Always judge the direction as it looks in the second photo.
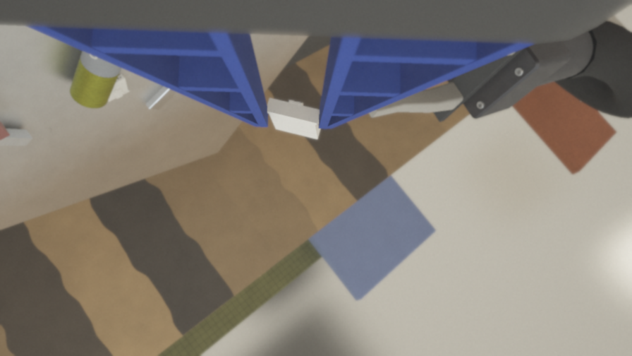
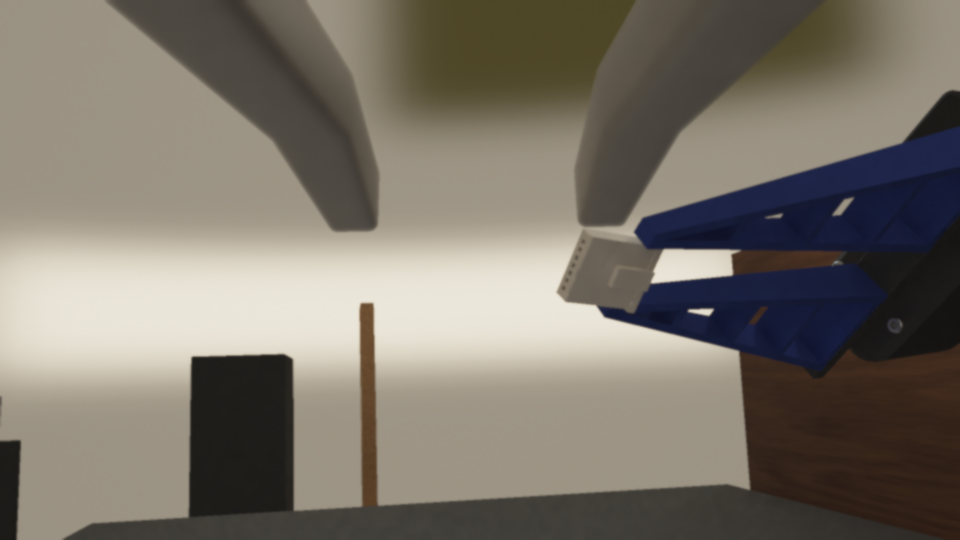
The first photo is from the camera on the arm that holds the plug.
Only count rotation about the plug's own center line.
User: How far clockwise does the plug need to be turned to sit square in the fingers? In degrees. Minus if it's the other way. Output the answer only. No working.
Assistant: 14
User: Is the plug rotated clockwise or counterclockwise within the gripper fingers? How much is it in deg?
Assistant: counterclockwise, 14°
